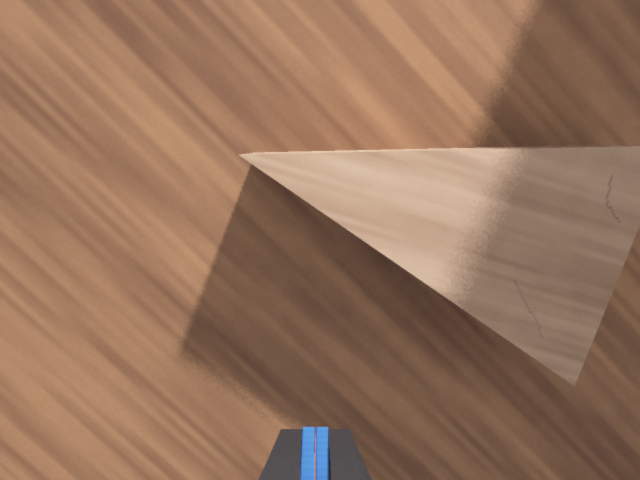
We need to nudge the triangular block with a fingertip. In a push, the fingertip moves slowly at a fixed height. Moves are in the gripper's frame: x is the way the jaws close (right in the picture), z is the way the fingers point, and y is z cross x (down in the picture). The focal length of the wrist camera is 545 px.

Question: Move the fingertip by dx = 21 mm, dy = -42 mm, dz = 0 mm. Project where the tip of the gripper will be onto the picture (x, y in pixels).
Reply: [441, 216]

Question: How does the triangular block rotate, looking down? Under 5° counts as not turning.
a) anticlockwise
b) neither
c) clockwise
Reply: c
